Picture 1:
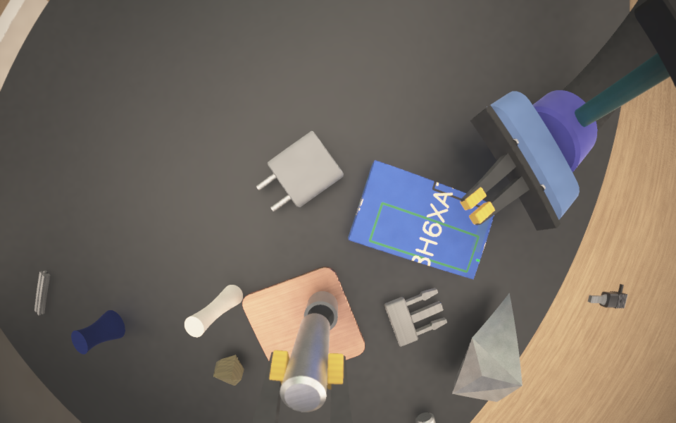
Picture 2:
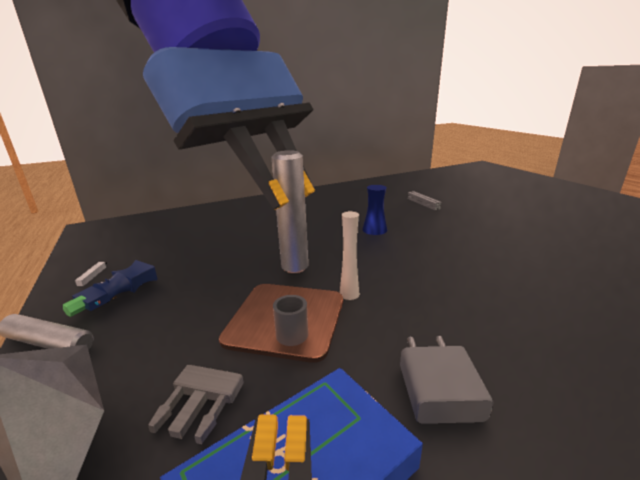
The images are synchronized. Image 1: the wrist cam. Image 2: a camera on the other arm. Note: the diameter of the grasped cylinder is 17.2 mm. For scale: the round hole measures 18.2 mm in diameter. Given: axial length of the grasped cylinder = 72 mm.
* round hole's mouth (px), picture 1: (320, 317)
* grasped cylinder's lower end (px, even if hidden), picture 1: (315, 325)
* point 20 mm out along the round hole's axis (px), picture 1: (318, 328)
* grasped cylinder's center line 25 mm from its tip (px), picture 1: (312, 344)
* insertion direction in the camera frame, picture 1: [0.00, -0.01, 1.00]
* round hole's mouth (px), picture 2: (289, 304)
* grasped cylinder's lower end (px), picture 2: (295, 267)
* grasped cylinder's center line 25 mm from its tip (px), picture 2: (292, 231)
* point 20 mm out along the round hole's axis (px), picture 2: (288, 278)
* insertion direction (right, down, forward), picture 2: [0.02, 0.91, 0.42]
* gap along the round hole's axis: 29.3 mm
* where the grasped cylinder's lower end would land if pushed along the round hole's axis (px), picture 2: (297, 305)
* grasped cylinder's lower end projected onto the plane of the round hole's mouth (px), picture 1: (318, 309)
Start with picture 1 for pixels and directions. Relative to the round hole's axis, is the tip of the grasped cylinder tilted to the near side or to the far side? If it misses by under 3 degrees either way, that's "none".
none
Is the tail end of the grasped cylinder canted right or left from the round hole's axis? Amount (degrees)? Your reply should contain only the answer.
0 degrees
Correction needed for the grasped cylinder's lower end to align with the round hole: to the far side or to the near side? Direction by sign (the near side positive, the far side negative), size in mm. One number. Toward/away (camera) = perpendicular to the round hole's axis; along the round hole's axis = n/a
-5.1
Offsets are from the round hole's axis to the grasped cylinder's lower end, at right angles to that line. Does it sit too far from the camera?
No.
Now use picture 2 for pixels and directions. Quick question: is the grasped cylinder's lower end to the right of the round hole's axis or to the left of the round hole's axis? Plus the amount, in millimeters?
5.0 mm right
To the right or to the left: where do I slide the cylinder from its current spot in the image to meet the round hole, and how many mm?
To the left, 5.0 mm
